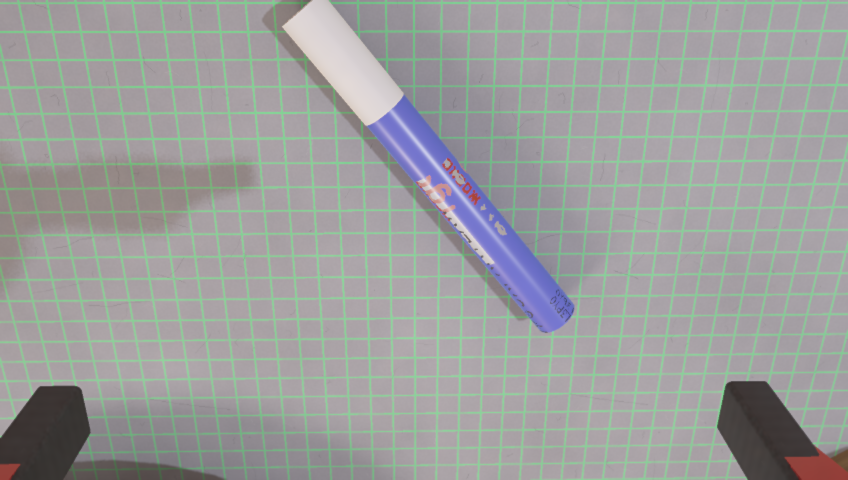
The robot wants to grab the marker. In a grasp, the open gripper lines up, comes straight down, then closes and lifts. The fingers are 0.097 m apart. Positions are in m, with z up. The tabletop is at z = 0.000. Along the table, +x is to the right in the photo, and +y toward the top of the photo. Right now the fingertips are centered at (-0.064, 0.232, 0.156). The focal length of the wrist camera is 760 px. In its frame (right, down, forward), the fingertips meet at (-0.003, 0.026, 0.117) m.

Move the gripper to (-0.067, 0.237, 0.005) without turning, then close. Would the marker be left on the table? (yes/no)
no

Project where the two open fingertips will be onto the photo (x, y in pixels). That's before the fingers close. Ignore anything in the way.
(248, 116) and (541, 116)

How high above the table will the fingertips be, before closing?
0.005 m

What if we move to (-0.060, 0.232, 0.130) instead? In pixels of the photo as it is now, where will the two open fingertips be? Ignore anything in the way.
(163, 323) and (689, 320)

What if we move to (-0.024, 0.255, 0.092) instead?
(364, 140) and (805, 140)

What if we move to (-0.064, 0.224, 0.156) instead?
(97, 453) and (711, 447)

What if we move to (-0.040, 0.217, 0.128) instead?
(279, 383) and (772, 379)
